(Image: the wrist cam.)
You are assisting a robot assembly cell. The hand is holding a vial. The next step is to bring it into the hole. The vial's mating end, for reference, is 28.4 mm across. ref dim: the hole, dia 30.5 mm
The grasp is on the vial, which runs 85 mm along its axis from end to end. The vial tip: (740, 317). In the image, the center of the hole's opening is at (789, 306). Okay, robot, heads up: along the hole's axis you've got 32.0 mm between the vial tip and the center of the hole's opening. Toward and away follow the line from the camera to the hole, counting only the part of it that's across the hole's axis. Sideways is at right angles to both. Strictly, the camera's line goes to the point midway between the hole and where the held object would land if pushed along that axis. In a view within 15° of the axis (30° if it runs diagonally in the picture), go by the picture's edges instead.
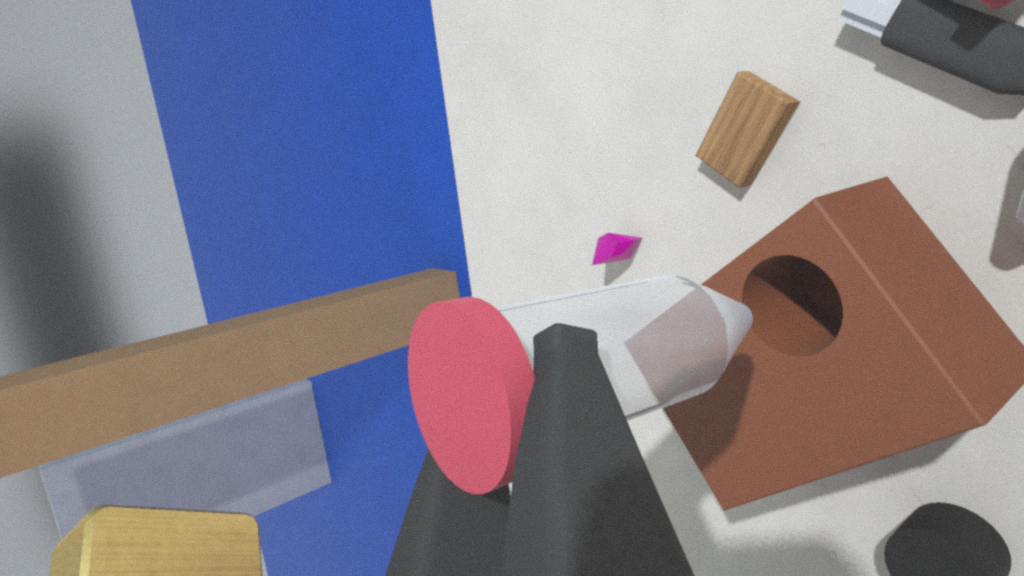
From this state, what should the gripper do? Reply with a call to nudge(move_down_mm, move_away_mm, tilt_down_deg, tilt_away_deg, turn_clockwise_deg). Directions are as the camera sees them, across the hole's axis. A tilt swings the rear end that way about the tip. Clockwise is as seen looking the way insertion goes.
nudge(2.9, 6.8, 5, 1, 0)
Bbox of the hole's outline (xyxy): [742, 255, 843, 356]
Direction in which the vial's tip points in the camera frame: [0.80, -0.14, 0.58]
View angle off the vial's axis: 36°
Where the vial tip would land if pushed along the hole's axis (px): (803, 288)
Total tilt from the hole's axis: 6°
